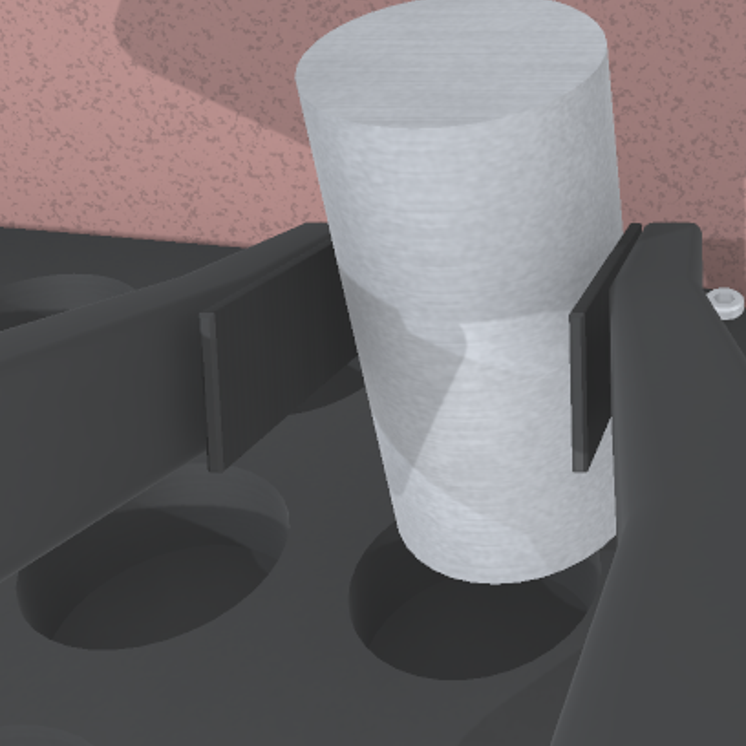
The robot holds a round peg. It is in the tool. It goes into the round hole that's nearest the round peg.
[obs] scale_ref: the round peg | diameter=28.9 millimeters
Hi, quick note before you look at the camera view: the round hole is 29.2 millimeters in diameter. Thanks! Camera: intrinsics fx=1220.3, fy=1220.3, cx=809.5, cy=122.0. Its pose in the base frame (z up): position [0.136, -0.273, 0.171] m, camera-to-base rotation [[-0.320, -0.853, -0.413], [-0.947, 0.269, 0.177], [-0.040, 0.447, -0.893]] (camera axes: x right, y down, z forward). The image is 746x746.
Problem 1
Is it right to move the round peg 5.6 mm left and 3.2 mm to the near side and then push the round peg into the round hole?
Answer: No. Tilt the round peg's back end 5° right, pivoting on its tip. Then make that move, and slide it straight in.
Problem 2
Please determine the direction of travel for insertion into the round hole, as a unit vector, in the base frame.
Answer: [-0.92, 0.39, 0.00]
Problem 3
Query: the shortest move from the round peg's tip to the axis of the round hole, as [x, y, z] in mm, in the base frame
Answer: [1.7, 4.1, 4.7]
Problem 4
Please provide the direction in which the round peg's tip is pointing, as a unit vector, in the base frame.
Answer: [-0.94, 0.33, -0.05]
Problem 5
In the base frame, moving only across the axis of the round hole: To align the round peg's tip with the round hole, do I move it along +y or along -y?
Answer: +y
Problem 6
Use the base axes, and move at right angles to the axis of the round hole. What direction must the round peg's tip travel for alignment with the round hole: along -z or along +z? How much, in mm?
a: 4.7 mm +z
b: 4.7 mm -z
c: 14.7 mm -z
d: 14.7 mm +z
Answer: a
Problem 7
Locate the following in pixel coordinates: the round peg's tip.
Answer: [521, 484]
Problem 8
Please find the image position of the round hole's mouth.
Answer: [477, 575]
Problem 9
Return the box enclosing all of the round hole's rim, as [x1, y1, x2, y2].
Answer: [348, 488, 600, 680]
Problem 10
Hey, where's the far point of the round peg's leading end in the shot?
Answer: [514, 403]
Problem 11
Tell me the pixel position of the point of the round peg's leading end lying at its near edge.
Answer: [529, 580]
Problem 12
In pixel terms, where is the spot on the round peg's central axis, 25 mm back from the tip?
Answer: [496, 319]
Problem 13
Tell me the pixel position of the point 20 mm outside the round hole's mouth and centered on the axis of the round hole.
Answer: [468, 447]
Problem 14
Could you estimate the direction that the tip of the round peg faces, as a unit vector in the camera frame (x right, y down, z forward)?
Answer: [-0.01, 0.87, 0.49]
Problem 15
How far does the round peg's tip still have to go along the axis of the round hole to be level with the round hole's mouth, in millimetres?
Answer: 10.5 mm
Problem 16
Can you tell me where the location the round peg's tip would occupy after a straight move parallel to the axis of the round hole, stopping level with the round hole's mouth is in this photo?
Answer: [524, 548]
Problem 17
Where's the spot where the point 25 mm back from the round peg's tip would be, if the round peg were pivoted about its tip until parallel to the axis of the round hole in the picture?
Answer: [514, 312]
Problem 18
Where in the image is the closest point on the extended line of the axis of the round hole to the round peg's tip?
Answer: [473, 510]
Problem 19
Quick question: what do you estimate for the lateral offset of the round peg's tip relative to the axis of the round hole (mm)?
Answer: 6.5
